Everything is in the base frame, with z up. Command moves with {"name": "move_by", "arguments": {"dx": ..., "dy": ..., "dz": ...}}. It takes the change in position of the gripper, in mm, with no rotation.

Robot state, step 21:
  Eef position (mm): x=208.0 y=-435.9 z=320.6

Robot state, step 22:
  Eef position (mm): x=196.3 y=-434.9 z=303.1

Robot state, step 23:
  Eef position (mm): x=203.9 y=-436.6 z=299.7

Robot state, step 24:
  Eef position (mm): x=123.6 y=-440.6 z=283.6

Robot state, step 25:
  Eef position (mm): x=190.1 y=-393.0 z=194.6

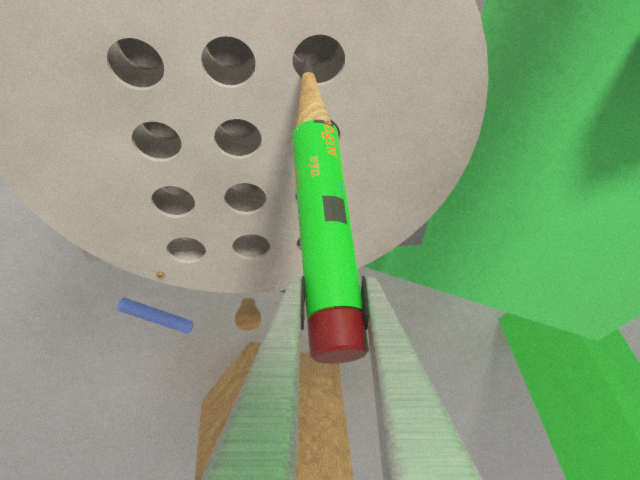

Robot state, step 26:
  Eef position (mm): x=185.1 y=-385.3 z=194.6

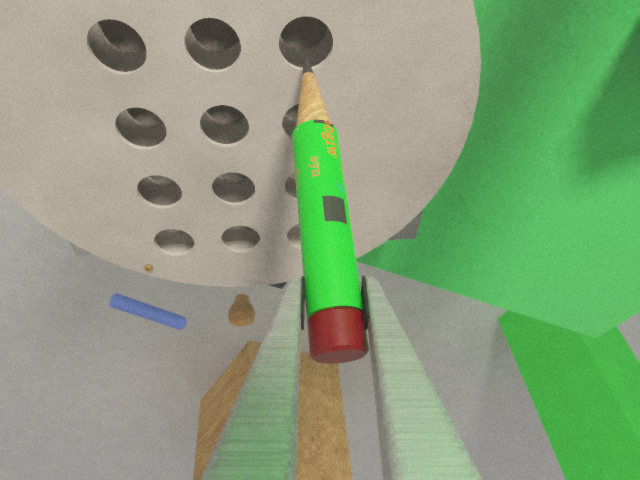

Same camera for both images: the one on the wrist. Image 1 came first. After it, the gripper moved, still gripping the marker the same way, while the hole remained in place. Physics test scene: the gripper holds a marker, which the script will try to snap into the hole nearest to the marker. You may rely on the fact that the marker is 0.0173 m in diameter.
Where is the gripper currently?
x=185.1 y=-385.3 z=194.6
